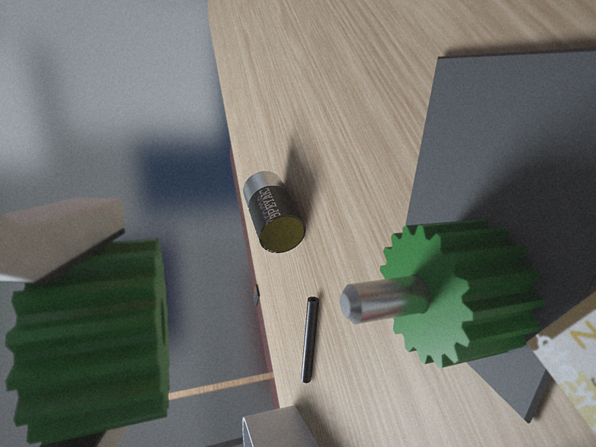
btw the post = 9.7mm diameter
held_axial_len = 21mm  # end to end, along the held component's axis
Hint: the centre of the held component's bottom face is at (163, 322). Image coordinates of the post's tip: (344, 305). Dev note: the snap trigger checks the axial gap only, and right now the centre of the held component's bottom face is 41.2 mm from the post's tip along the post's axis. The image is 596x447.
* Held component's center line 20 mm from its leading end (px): (54, 337)
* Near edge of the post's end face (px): (349, 304)
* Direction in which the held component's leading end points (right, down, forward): [0.95, -0.07, 0.30]
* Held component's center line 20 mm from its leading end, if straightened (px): (54, 337)
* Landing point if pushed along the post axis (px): (339, 296)
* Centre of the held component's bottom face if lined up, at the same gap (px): (162, 333)
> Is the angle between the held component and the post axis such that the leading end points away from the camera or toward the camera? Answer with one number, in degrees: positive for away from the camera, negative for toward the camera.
0
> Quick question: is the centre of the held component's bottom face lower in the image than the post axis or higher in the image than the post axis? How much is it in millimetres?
Higher, 2.2 mm
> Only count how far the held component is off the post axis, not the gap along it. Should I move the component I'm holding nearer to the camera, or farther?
I should move it nearer.
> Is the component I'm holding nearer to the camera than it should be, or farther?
It's farther than it should be.
